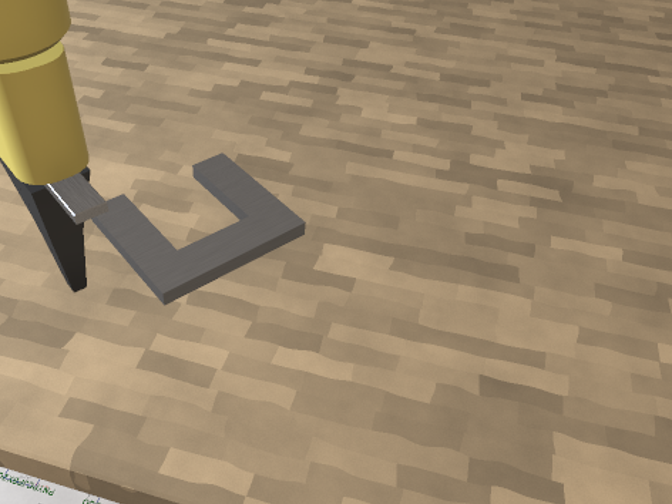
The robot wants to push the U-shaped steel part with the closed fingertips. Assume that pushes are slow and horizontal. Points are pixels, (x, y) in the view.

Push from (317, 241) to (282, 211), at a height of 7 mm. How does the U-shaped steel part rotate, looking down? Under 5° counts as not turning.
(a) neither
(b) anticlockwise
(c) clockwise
b
